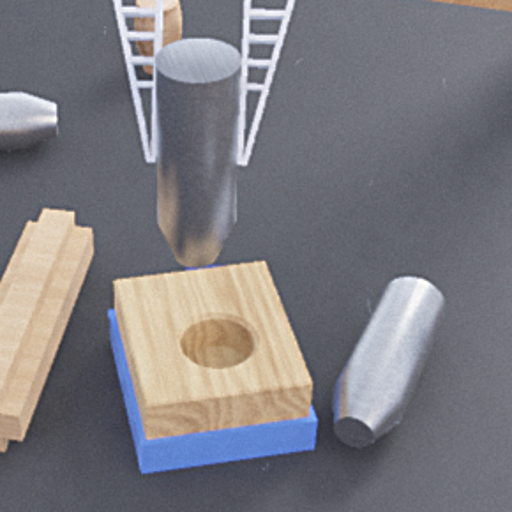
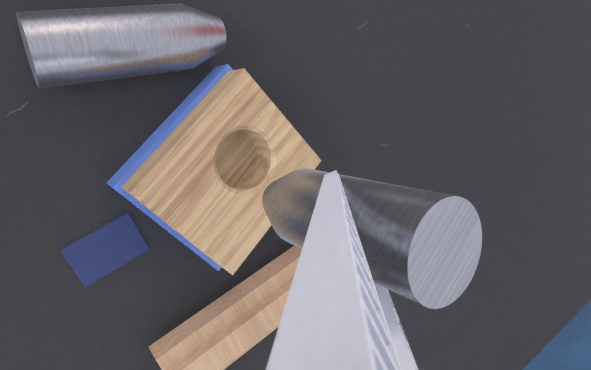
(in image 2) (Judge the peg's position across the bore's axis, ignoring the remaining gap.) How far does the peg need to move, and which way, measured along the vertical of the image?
14.1 mm toward the top
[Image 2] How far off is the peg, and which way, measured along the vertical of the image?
14.1 mm toward the bottom
